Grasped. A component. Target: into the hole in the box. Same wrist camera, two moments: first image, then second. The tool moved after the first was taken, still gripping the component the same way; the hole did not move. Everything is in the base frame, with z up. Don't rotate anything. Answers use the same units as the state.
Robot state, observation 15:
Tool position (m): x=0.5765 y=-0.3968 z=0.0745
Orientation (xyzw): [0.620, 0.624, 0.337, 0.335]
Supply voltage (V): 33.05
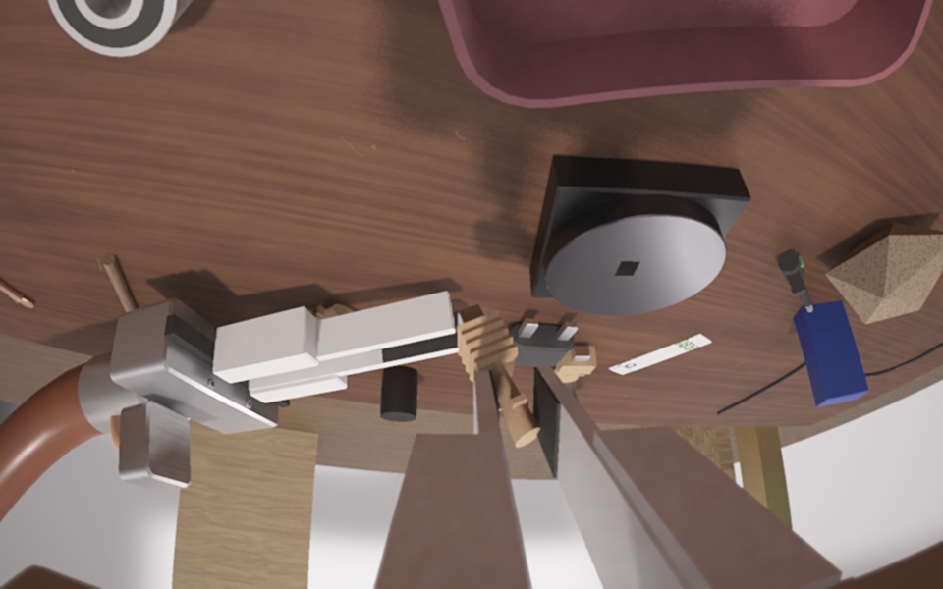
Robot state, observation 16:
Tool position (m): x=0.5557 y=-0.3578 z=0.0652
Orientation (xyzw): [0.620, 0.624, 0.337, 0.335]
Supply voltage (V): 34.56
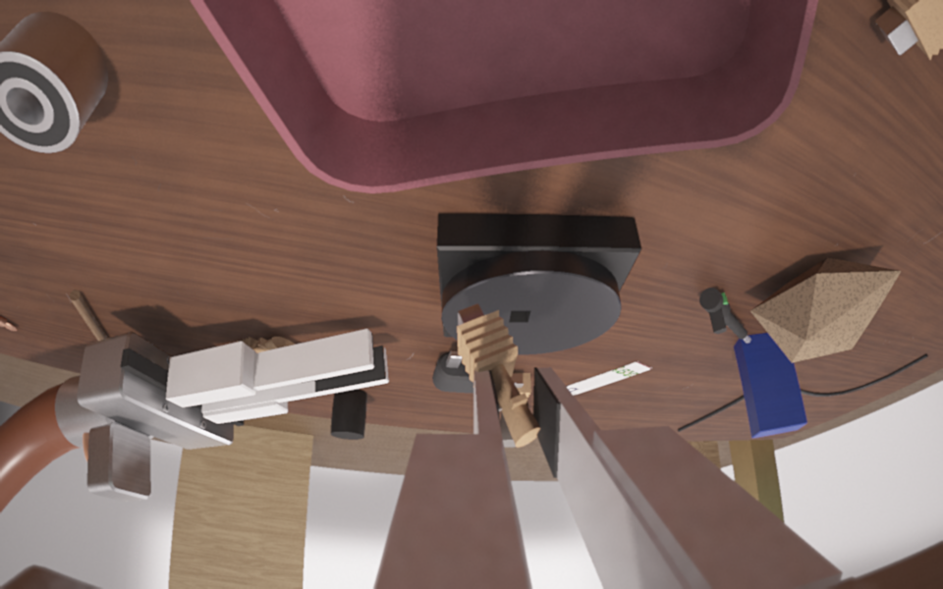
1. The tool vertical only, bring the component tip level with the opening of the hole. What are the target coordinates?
x=0.5557 y=-0.3578 z=0.0528
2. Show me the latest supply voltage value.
34.56 V
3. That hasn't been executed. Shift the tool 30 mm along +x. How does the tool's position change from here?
x=0.0300 y=0.0000 z=0.0000
